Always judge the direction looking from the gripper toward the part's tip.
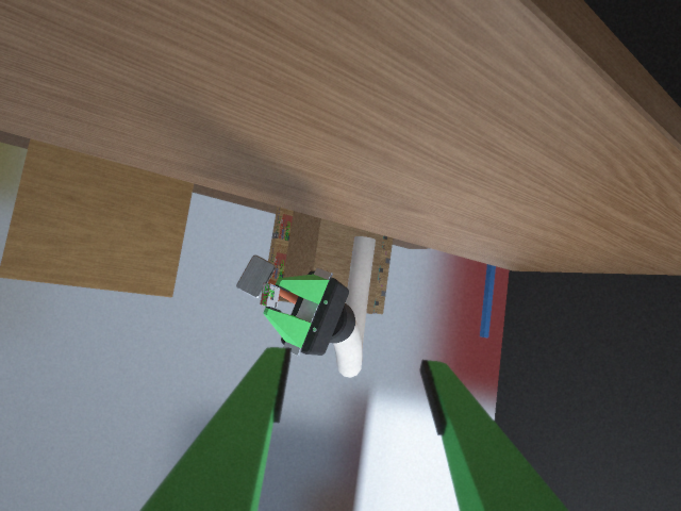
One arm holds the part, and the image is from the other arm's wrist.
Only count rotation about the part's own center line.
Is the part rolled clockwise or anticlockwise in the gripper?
clockwise
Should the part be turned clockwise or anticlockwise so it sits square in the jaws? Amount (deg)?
14 degrees anticlockwise
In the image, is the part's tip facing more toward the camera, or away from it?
toward
